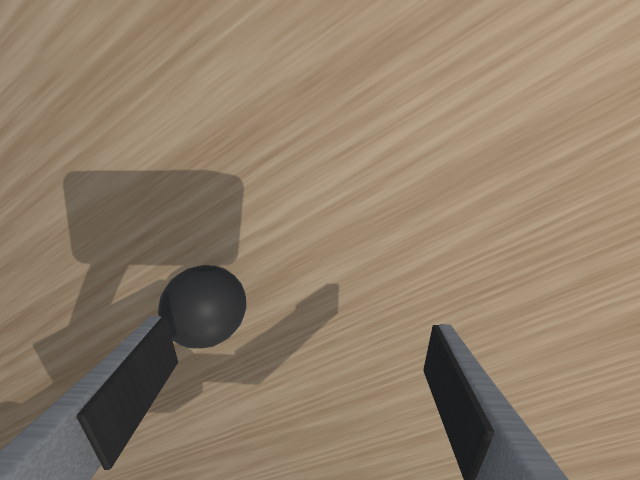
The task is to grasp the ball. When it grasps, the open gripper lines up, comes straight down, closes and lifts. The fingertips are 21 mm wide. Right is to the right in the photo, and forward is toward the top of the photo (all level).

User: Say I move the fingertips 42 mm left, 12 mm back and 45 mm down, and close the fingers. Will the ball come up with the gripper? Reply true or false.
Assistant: true
